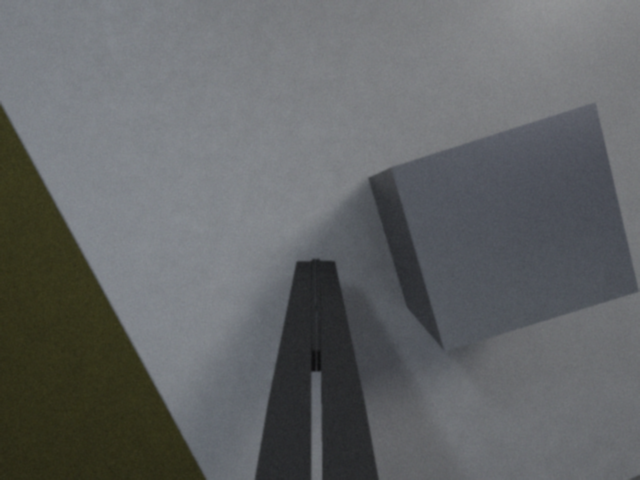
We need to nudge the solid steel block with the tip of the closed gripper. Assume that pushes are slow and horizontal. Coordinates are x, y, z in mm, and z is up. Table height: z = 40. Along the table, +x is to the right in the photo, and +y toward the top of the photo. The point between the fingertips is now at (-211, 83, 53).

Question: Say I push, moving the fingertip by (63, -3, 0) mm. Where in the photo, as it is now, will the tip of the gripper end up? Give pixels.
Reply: (459, 277)

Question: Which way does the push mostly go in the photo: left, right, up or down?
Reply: right

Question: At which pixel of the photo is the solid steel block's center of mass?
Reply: (482, 225)

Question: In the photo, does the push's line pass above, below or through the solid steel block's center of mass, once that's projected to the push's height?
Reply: Below it

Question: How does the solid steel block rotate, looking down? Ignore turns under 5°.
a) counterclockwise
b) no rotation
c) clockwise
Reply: a
